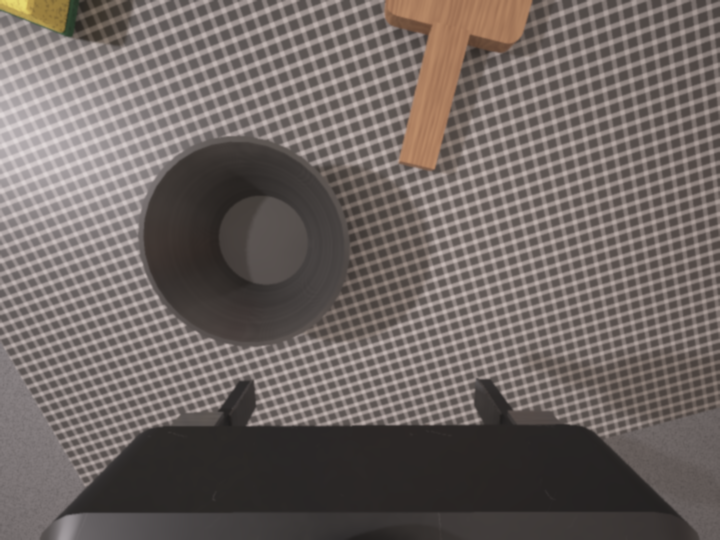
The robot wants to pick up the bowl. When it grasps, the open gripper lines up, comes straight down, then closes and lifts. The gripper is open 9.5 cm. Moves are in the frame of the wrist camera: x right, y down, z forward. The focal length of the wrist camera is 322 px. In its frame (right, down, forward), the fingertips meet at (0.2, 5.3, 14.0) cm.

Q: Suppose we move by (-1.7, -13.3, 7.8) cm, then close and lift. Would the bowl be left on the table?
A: Yes.

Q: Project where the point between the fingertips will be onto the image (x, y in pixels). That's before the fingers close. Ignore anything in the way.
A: (337, 151)
